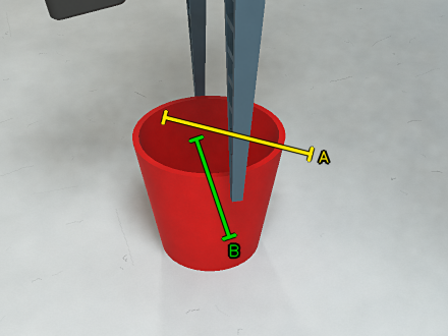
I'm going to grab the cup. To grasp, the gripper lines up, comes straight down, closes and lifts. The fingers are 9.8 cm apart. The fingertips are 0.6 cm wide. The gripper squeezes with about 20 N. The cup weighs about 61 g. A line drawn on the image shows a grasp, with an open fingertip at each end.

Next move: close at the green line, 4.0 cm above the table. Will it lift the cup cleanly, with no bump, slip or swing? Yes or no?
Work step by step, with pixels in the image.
Open fingertips: (196, 139) and (229, 237)
Way in: clear.
The fingers overlap it by 3.5 cm from their tips.
Width at the pads: 8.3 cm
Once gripped, the pads press on it head-on.
Weight: about 61 g
Center of mass: (209, 192), 0.2 cm horizontally from the middle of where it's gripped
The pads can hold that.
Answer: Yes
